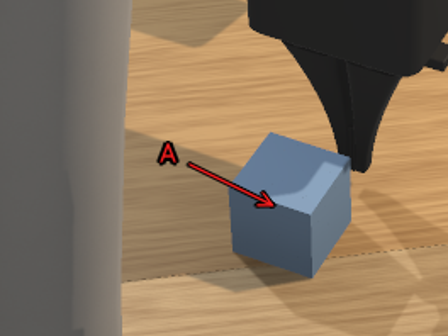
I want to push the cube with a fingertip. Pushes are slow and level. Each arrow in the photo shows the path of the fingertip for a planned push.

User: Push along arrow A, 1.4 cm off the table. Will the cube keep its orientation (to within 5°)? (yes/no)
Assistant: yes
